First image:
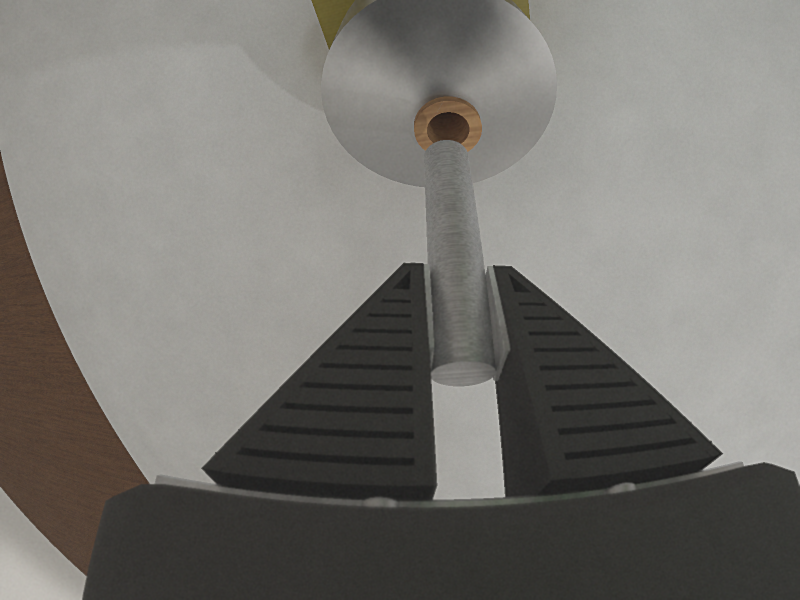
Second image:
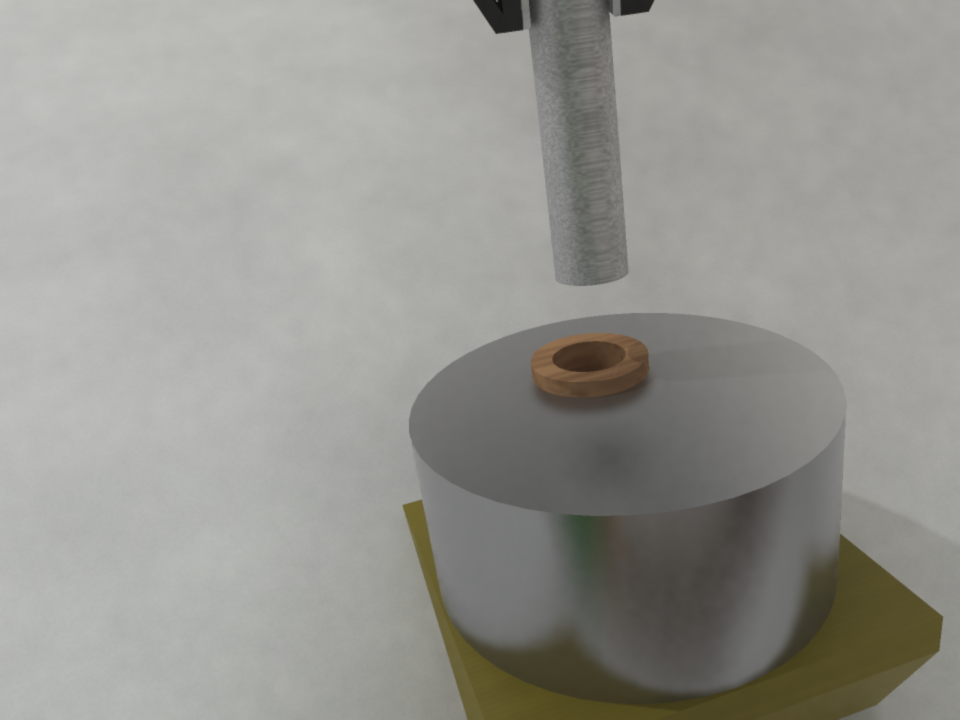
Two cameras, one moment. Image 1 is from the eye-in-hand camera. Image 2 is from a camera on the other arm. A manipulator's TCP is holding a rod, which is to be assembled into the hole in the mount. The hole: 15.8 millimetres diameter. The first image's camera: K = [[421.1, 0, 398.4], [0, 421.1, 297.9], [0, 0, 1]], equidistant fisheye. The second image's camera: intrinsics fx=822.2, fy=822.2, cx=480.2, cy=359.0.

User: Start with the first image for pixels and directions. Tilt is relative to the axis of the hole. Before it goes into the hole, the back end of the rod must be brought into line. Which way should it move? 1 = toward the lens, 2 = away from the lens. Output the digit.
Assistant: 1
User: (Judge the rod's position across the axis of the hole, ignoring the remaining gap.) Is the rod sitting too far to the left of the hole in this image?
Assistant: Yes
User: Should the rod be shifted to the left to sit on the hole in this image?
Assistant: No
